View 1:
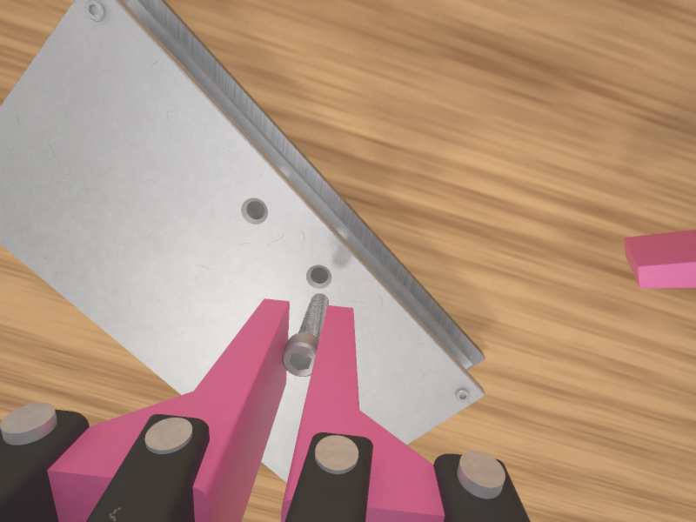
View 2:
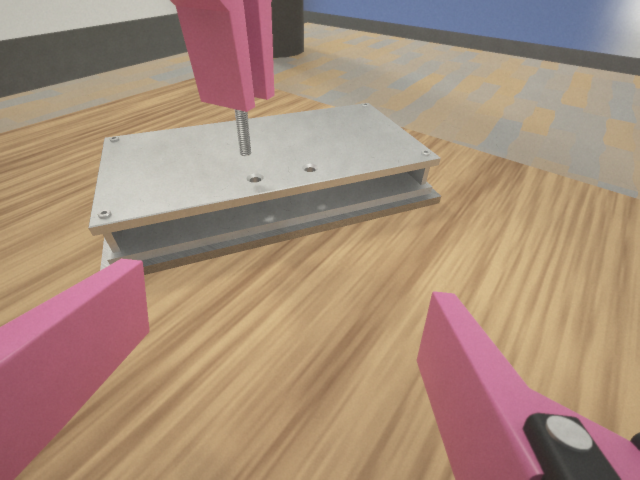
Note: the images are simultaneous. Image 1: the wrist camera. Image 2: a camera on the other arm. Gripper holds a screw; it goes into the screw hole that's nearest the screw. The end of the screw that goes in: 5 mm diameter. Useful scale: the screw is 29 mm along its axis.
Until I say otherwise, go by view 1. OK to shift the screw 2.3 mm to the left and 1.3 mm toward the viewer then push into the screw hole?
Yes. It's already straight, so go ahead.
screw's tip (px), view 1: [320, 301]
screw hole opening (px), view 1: [318, 277]
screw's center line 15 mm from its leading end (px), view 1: [311, 327]
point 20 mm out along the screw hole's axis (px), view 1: [308, 307]
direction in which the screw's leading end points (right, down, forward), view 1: [0.06, -0.30, 0.95]
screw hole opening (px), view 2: [255, 177]
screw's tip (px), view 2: [245, 153]
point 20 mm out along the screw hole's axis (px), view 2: [249, 135]
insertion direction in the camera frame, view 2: [-0.02, 0.74, 0.67]
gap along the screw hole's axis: 12.4 mm
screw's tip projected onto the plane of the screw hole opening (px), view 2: [249, 179]
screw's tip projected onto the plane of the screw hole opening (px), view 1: [325, 283]
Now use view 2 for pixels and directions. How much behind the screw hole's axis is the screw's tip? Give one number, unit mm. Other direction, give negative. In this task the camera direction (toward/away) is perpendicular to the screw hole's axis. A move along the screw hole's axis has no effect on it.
-0.4
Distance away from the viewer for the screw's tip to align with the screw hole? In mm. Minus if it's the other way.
0.4
